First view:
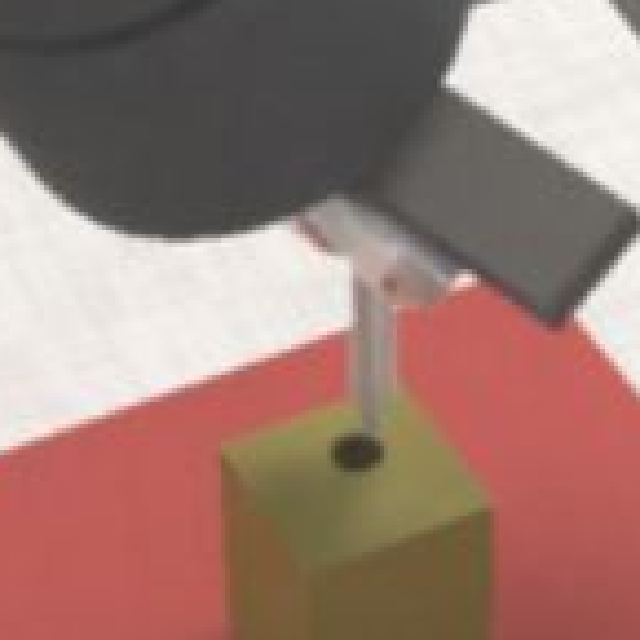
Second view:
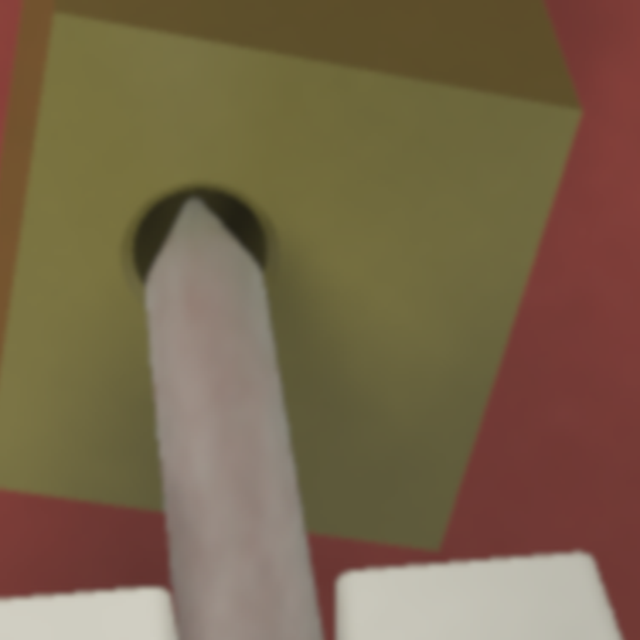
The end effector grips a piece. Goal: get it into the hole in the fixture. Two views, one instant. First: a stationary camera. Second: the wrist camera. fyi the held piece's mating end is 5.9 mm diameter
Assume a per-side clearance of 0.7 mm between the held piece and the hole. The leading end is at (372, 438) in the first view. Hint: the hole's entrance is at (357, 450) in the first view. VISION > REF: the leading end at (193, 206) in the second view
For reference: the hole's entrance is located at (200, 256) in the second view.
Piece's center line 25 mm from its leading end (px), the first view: (373, 304)
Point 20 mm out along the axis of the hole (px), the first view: (355, 341)
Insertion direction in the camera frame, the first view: [0.02, 0.83, 0.55]
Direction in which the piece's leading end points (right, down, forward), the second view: [-0.09, -0.71, 0.70]
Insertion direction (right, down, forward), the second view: [-0.07, -0.71, 0.70]
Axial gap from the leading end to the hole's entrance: 0.2 mm
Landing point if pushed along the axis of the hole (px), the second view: (193, 205)
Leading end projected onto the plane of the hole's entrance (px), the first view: (372, 439)

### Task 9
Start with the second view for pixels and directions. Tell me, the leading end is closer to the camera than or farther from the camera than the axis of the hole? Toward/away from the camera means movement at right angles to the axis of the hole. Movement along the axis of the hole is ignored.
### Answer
Closer

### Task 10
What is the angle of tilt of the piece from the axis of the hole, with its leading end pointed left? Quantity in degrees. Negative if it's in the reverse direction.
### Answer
1.3

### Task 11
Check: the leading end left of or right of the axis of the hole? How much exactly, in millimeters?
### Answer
Left, 0.1 mm
